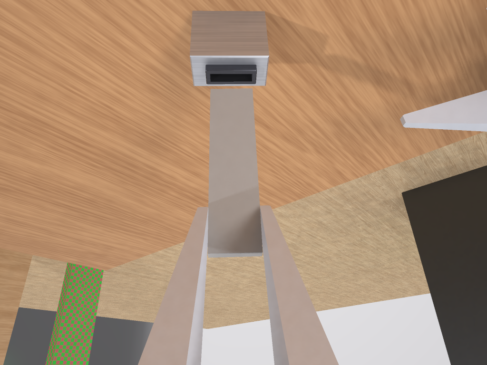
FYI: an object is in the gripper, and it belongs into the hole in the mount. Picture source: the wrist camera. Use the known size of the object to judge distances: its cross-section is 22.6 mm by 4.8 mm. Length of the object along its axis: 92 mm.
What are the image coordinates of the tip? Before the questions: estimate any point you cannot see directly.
x=231, y=91
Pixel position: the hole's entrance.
x=231, y=77
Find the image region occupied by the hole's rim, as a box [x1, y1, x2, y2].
[209, 73, 252, 81]
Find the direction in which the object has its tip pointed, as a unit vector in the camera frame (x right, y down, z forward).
[-0.03, -0.87, 0.49]
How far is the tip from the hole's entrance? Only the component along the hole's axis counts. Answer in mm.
11.8 mm
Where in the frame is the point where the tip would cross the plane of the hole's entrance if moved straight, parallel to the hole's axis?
x=231, y=76
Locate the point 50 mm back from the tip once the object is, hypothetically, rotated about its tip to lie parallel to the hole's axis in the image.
x=233, y=169
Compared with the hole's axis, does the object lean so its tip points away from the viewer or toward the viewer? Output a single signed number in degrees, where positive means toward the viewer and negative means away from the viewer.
0
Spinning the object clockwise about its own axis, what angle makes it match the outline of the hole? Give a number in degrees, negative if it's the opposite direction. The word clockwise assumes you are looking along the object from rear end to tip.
1
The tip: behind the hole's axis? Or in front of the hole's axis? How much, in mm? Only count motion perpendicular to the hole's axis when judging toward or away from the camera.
In front, 1.3 mm
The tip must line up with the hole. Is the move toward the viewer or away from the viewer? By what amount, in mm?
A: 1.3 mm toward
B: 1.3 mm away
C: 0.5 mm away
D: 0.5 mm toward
B
